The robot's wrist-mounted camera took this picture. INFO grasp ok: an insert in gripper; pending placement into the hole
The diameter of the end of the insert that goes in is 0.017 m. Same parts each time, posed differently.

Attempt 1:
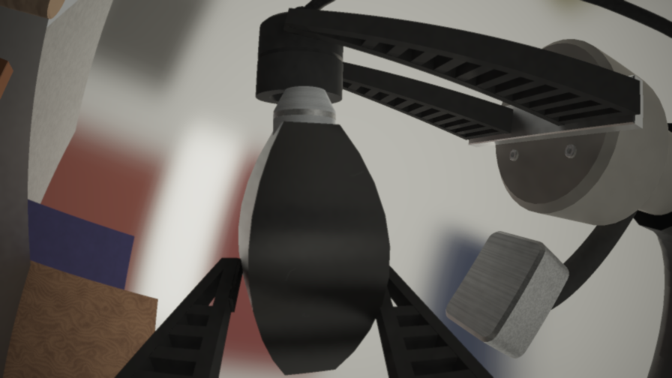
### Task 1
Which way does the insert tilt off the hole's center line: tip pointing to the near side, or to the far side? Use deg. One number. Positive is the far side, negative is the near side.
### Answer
2
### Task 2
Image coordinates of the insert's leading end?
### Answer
[305, 91]
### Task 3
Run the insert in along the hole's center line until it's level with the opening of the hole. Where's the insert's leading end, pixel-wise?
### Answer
[305, 90]
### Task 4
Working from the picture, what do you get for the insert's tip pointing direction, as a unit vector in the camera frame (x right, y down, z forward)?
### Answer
[0.02, -1.00, -0.02]
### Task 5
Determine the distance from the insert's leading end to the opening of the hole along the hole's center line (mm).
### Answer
0.3

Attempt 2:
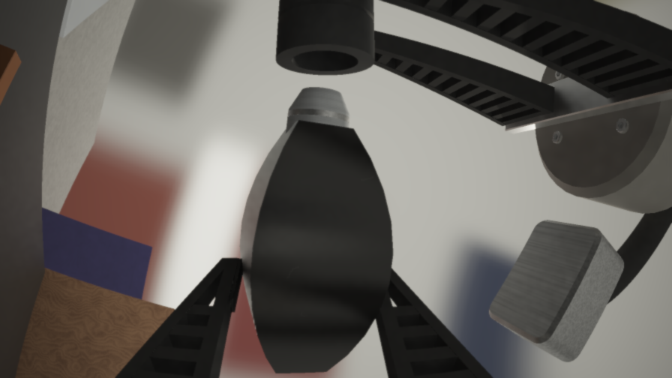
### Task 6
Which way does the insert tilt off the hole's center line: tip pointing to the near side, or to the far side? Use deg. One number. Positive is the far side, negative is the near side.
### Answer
1
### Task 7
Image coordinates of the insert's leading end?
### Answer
[321, 92]
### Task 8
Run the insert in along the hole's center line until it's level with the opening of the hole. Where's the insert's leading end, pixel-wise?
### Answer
[322, 65]
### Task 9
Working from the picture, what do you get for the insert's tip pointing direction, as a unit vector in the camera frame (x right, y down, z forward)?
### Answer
[0.11, -0.99, -0.01]
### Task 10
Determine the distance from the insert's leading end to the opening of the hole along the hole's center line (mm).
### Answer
7.8

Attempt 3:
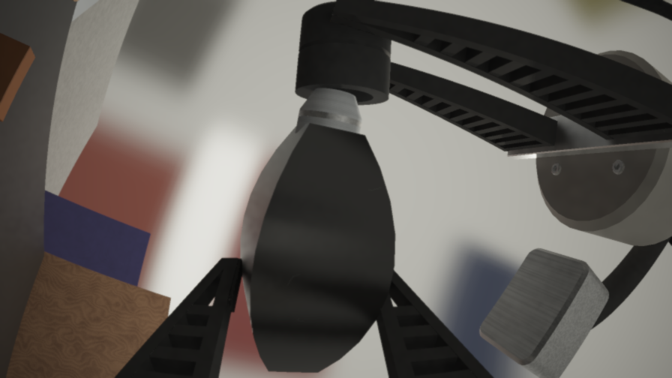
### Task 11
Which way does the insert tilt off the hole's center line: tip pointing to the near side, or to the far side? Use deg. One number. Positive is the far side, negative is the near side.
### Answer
-2
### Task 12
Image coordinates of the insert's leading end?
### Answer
[335, 93]
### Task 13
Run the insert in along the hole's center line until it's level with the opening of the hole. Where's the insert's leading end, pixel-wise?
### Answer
[335, 90]
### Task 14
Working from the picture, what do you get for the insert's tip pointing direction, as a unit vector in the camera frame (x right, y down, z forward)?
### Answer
[0.18, -0.98, -0.06]
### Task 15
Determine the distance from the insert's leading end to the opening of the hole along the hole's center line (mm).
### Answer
0.8

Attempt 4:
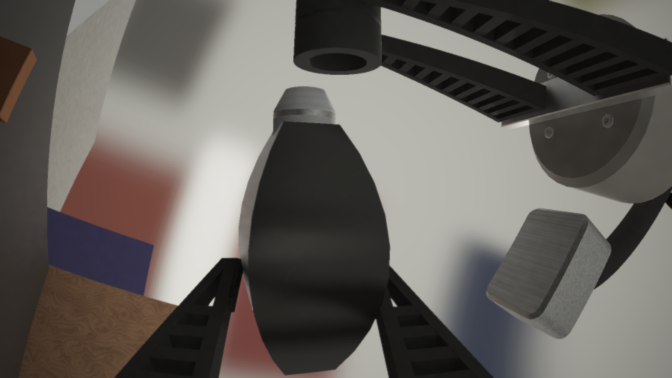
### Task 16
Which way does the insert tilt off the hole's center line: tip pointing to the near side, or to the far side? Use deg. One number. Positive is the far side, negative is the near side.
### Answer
0
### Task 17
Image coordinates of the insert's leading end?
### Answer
[305, 91]
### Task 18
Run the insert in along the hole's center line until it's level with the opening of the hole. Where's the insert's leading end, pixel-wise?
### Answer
[306, 53]
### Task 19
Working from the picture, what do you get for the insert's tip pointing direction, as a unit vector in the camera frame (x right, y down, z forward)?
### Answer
[0.02, -1.00, -0.02]
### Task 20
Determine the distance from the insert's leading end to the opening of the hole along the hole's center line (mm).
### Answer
11.2

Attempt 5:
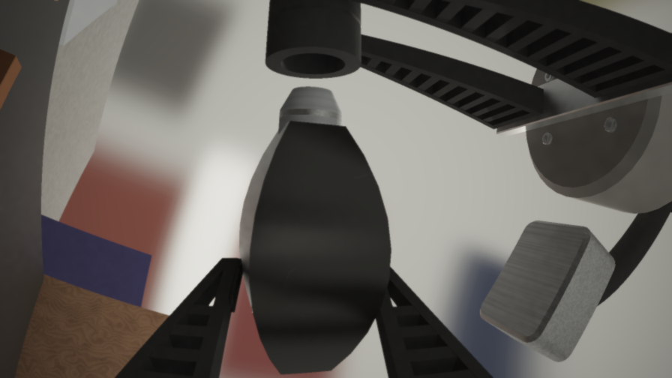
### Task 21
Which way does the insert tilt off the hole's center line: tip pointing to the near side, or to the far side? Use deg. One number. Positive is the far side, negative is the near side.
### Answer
-2
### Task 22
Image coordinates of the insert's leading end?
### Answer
[312, 91]
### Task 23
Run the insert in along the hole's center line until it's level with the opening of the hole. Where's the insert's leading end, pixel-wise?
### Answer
[313, 64]
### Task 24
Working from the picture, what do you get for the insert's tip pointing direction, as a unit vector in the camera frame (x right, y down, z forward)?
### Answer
[0.06, -1.00, -0.02]
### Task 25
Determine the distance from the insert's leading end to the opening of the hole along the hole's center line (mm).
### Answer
7.8

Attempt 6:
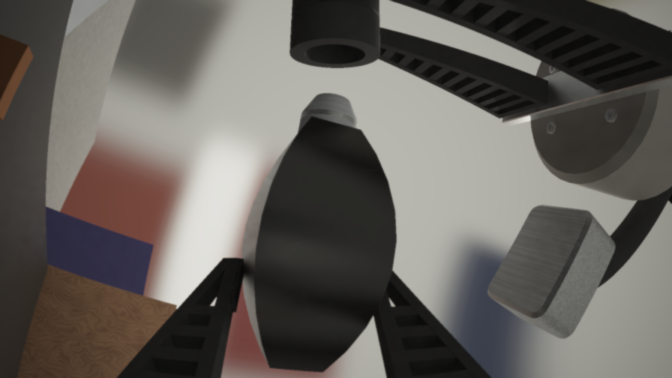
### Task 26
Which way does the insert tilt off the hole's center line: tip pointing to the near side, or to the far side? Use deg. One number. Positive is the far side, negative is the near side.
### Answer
13
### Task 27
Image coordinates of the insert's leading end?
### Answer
[332, 101]
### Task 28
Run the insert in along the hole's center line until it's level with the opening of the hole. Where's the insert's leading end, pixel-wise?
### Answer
[333, 60]
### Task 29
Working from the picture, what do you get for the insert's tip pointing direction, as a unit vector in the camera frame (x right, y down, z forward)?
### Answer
[0.15, -0.97, 0.20]
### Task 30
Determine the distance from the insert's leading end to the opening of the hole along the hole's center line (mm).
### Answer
13.1

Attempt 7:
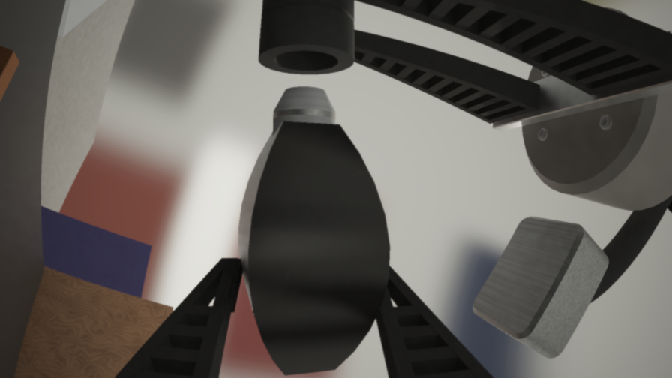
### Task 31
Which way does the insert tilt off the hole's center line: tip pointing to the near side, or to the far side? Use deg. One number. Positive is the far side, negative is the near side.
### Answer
0
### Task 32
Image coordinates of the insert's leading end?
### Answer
[305, 91]
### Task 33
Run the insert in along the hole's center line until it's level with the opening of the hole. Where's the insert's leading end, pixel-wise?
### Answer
[306, 61]
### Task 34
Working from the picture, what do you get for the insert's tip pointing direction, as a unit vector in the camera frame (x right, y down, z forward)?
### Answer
[0.02, -1.00, -0.02]
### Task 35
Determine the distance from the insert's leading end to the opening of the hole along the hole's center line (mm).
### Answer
8.7

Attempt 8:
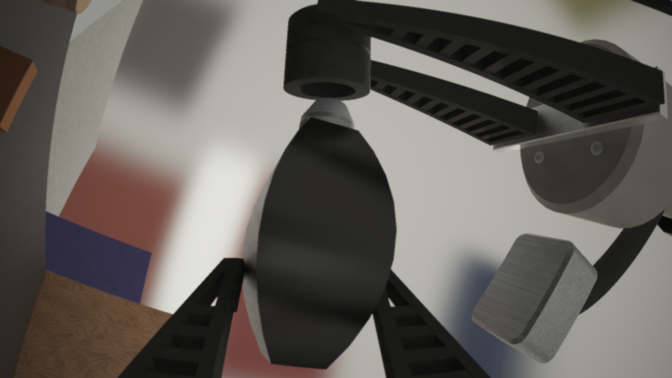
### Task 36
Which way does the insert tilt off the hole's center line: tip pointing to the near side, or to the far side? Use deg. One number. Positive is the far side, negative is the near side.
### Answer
17
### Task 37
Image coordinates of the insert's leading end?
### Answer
[330, 107]
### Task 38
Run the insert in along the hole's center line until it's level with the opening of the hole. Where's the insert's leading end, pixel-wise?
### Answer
[330, 94]
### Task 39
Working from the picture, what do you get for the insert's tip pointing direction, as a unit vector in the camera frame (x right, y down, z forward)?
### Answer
[0.13, -0.94, 0.31]
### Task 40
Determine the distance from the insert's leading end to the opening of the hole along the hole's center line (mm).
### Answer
4.2
